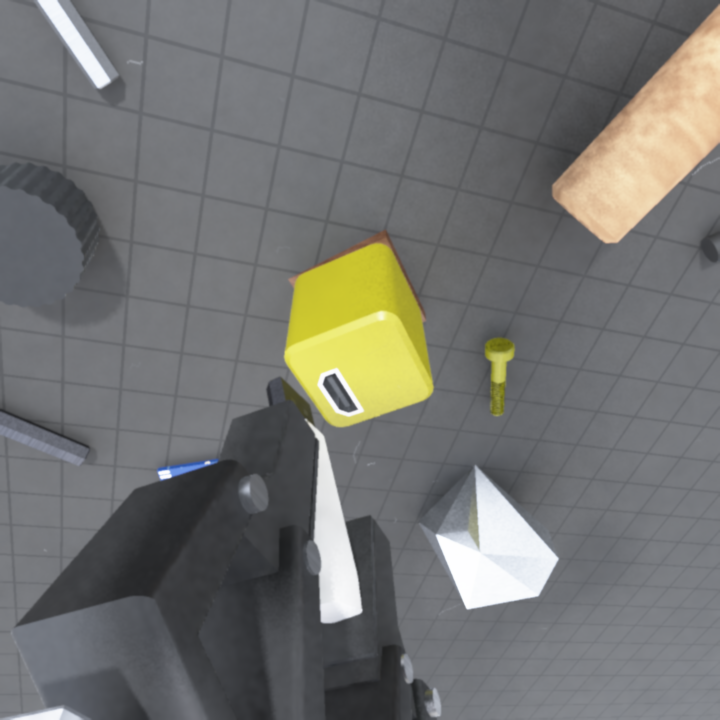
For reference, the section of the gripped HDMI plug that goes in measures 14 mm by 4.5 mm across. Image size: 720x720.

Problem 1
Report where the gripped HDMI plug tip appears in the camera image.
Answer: (286, 394)
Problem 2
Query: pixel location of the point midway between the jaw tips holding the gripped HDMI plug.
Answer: (318, 487)
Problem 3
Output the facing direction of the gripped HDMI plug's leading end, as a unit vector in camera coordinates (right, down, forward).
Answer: [-0.23, -0.79, 0.57]
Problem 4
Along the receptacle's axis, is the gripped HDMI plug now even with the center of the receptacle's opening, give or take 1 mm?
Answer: No
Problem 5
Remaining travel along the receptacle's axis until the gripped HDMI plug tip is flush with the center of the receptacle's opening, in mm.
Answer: 22 mm
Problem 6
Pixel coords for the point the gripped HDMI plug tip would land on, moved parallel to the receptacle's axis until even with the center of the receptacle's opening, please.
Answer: (294, 333)
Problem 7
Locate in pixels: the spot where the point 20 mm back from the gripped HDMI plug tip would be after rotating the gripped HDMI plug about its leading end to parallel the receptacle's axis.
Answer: (277, 465)
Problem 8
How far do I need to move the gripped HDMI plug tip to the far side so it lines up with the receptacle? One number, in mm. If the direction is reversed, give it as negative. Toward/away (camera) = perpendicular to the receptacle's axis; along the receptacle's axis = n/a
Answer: 19
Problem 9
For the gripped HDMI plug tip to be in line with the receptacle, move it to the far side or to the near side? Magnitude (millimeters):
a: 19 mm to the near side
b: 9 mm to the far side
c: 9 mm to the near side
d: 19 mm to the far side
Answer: d
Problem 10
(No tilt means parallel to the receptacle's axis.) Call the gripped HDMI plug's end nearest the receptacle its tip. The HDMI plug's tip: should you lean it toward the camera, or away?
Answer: away
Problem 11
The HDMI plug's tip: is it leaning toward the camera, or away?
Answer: toward
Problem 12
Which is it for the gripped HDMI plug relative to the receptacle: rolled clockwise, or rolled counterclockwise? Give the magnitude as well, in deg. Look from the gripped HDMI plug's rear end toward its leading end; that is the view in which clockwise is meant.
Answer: 1° clockwise
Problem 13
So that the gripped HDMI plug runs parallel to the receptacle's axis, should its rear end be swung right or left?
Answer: Left
